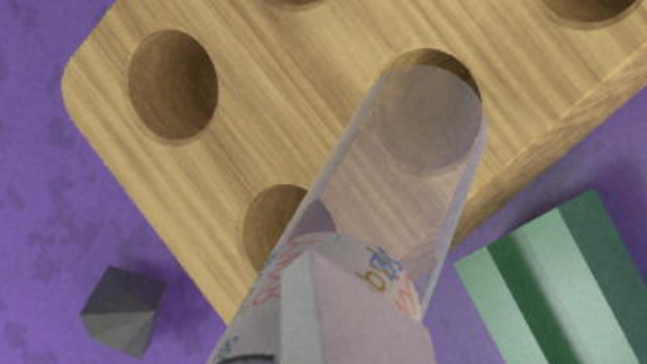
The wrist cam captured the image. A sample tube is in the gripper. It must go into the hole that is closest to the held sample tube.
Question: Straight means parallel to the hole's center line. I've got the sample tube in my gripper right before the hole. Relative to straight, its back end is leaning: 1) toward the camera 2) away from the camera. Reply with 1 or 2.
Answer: 1

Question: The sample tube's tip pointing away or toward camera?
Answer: away

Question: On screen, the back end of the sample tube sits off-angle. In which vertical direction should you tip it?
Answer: Up

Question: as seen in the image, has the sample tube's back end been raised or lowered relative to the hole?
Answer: it's been lowered.

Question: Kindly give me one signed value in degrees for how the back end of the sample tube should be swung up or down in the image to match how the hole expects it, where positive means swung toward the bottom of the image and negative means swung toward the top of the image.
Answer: -19.1°

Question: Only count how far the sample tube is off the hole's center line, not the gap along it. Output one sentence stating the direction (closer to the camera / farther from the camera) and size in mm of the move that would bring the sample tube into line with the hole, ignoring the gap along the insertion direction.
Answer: Move it 10.8 mm farther from the camera.

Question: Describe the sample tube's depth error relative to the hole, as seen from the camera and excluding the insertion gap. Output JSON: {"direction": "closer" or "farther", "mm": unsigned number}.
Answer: {"direction": "closer", "mm": 10.8}
